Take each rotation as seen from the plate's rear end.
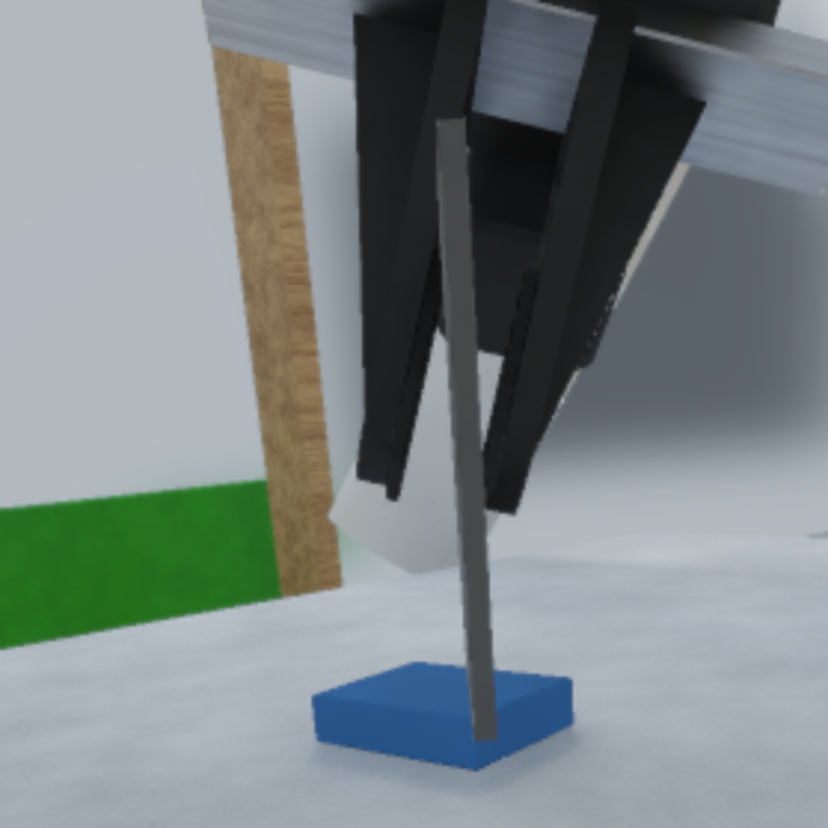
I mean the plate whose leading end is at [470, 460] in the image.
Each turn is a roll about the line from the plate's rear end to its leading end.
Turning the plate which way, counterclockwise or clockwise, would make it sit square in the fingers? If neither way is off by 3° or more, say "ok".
counterclockwise
